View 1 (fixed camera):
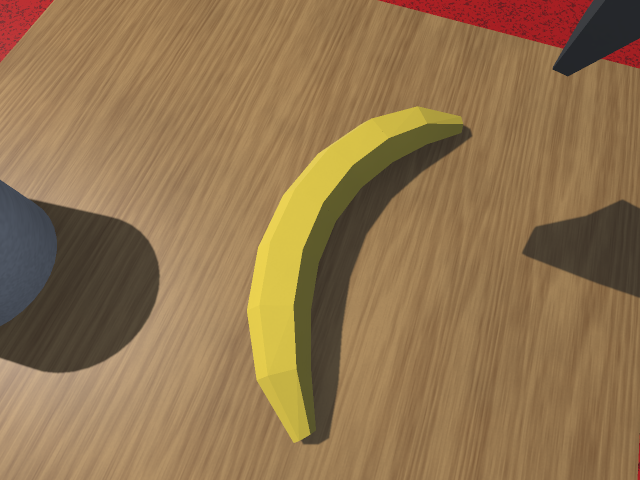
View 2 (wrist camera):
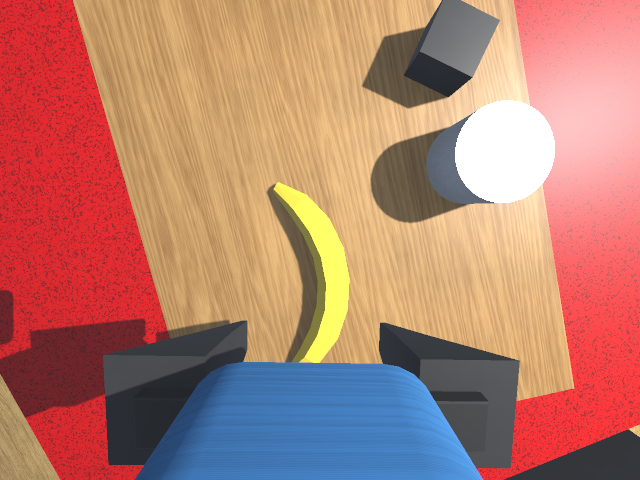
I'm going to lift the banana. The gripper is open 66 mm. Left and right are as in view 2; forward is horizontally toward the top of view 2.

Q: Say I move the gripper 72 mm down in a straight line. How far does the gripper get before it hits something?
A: All the way
